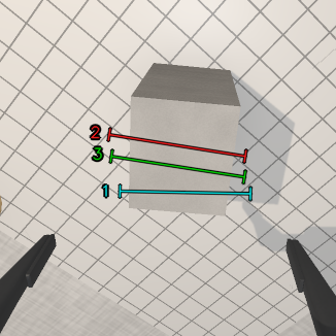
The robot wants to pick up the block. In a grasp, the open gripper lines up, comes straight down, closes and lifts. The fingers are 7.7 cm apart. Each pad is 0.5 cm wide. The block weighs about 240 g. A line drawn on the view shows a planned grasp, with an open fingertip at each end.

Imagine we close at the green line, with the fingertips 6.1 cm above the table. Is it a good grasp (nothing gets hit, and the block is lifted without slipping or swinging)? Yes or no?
Yes
